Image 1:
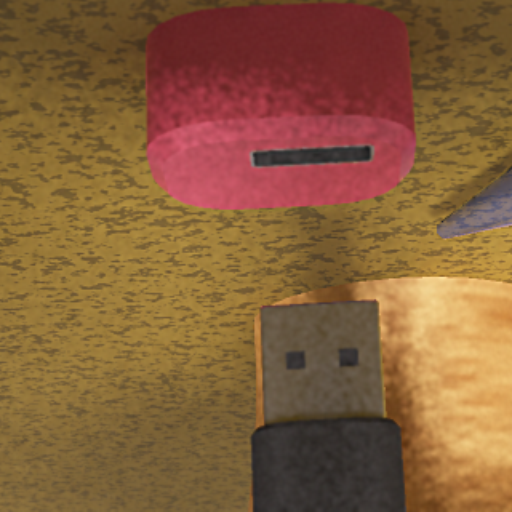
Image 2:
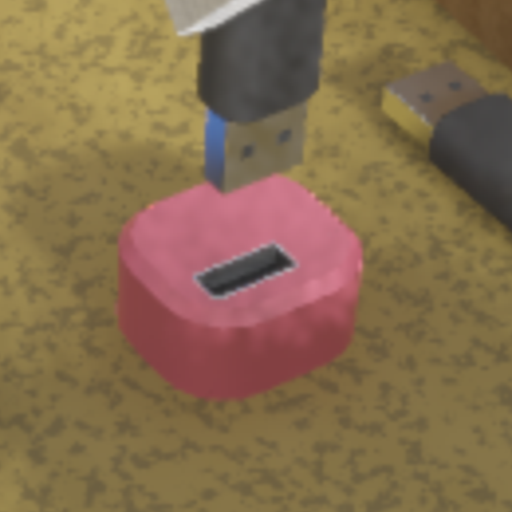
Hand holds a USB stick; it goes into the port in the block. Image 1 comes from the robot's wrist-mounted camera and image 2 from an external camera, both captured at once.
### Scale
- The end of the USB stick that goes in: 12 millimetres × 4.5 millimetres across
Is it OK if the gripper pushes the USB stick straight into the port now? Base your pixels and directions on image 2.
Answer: Yes. It's lined up and straight, so slide it straight in.
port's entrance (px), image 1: [312, 155]
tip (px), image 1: [319, 307]
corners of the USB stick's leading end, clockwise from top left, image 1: [259, 305], [378, 298], [377, 309], [261, 316]
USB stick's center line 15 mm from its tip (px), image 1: [327, 458]
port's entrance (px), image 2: [245, 271]
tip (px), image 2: [253, 171]
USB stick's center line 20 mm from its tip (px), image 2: [261, 36]
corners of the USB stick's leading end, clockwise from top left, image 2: [202, 177], [282, 145], [303, 164], [222, 197]
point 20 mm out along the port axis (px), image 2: [253, 146]
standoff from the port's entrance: 16 mm
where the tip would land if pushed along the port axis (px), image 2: [246, 271]
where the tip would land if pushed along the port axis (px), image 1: [312, 155]
